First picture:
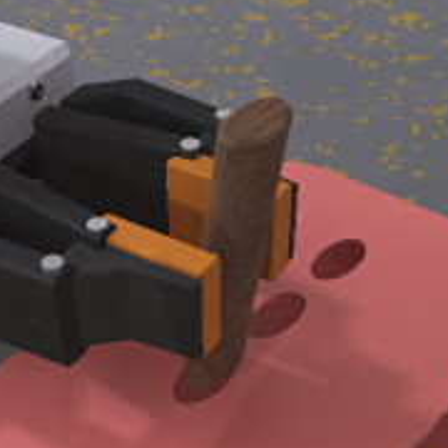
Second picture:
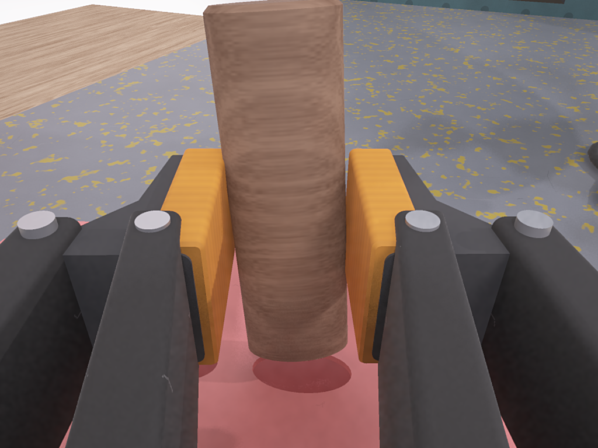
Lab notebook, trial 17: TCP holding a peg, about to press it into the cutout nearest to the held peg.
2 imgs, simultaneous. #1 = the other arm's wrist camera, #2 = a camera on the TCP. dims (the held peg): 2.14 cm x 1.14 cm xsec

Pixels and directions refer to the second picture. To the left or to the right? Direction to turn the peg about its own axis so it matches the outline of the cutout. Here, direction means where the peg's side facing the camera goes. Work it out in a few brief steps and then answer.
Across its tip, its midline runs from (254, 348) to (342, 343)
Matched to the cutout, that would run from (254, 345) to (342, 346)
So it's rolled about 6° to the right
Answer: Left
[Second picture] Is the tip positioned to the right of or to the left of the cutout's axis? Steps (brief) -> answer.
Tip at (298, 346), cutout at (301, 370)
Gap along the axis ≈ 5.3 mm
Pushed straight in, it lands at (298, 362)
Its miss has a component of 3.8 px to the left
Scale that way ≈ 4.54 px/mm
Offset = 3.8 / 4.54 = 0.8 mm
Answer: Left
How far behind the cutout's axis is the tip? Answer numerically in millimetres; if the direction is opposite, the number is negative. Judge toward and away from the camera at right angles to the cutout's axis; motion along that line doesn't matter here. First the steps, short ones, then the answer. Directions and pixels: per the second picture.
The second picture: tip at (298, 346), cutout at (301, 370)
The first picture: tip at (214, 363), cutout at (205, 377)
Let g be the gap along the axis, d the offset away from the second picture's camera, and s the offset to the right in the second picture
s ≈ -0.8 mm
In the second picture it looks 5.0 mm out along the axis: 0.63 g + 0.77 d = 5.0
In the first picture it looks 3.3 mm out along the axis: 0.7 g - 0.42 d - 0.58 s = 3.3
Solving: g = 5.3 mm, d = 2.1 mm
Answer: 2.1
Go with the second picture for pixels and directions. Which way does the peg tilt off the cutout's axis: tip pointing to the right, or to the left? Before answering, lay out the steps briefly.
Tip at (298, 346)
50 mm back along its center line: (280, 117)
If it were straight, that would be at (301, 128)
The difference has a component of 21.3 px to the left
At about 6.12 px/mm, that's 21.3 / 6.12 = 3.5 mm
Its back end leans asin(3.5 / 50) = 4° that way, so its tip points to the right
Answer: Right
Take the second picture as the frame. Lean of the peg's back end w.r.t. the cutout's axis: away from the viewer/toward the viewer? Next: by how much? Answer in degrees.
Away, 6°
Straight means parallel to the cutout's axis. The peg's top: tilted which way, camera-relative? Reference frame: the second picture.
Away from the camera.
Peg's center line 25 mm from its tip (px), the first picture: (227, 286)
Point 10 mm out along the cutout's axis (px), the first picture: (204, 348)
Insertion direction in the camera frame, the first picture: [0.06, 0.68, 0.73]
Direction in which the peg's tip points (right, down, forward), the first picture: [-0.07, 0.68, 0.73]
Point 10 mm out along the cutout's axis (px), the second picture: (302, 338)
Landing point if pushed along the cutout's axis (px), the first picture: (214, 378)
